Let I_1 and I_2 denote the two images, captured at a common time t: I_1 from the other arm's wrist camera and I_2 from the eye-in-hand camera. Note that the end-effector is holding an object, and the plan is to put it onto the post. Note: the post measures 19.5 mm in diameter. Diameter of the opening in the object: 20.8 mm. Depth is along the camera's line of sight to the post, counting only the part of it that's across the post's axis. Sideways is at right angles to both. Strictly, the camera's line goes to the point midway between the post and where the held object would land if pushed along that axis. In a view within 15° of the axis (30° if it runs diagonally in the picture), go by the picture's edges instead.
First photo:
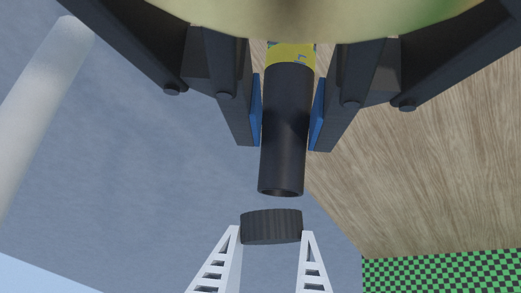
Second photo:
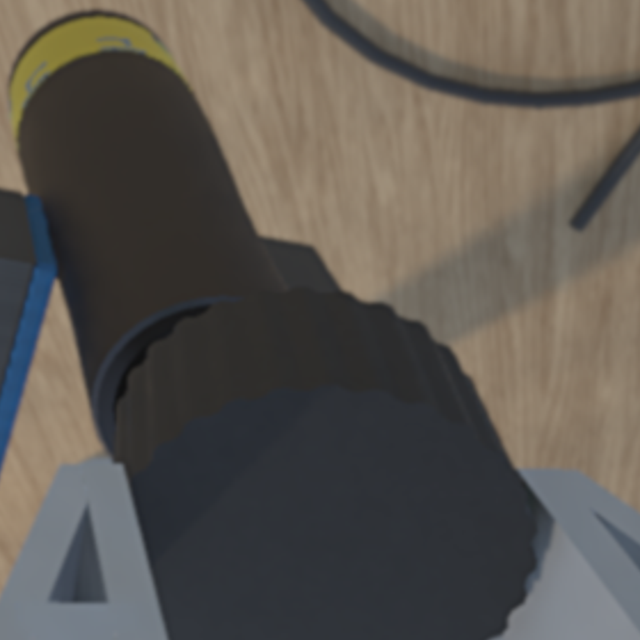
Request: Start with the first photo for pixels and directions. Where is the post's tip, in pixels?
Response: [280, 193]
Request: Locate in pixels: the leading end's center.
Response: [270, 213]
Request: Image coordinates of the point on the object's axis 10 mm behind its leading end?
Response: [272, 238]
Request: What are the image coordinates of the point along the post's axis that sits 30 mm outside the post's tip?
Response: [274, 267]
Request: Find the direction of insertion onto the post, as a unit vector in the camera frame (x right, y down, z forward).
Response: [0.09, -0.96, 0.27]
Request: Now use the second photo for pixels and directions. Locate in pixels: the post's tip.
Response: [212, 403]
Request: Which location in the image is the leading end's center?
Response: [294, 441]
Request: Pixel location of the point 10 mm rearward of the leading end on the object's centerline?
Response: [315, 538]
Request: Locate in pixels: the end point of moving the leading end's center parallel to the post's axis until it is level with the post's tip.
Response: [262, 375]
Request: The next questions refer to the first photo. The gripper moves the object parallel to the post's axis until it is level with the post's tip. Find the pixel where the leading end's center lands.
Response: [272, 194]
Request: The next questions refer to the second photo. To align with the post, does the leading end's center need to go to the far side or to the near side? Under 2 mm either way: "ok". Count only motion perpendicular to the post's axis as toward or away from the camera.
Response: ok
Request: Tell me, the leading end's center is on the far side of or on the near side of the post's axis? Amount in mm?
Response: near side, 0.9 mm
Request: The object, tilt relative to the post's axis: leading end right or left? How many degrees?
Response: right, 8 degrees
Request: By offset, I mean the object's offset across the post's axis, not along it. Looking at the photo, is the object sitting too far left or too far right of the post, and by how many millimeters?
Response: Too far right, 4.6 mm
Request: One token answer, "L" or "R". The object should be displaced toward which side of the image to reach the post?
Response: L
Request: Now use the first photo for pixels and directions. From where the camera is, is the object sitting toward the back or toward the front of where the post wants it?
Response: back
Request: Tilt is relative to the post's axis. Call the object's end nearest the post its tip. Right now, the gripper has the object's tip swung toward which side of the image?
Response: Left
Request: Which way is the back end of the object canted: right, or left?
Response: It's canted right.
